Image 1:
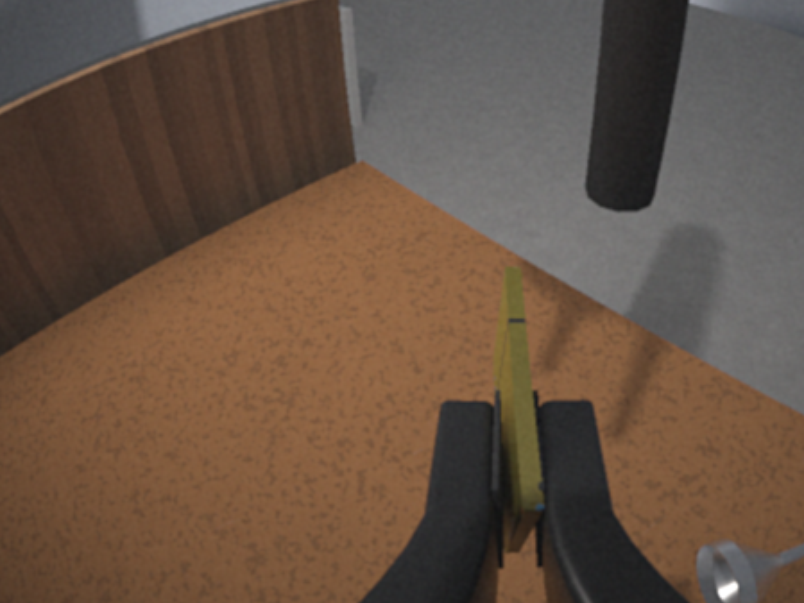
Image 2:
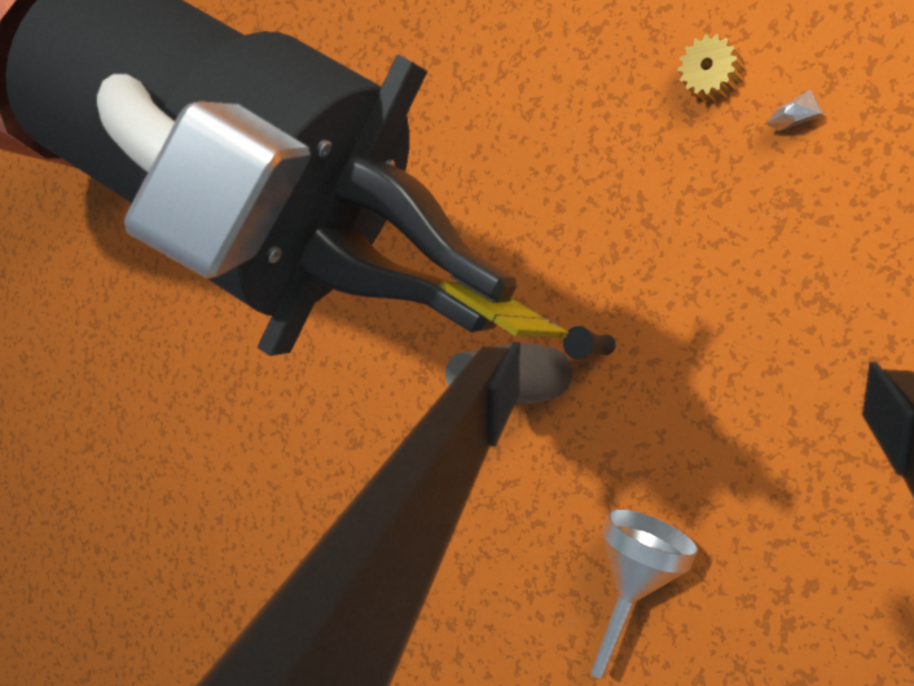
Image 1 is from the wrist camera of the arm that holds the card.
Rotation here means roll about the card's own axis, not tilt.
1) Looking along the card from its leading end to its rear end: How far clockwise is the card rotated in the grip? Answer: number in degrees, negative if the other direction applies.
-6
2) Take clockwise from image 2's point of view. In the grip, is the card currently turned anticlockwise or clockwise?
anticlockwise
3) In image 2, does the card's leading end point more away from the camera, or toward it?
toward
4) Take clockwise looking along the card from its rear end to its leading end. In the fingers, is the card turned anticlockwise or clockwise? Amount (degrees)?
clockwise, 6 degrees
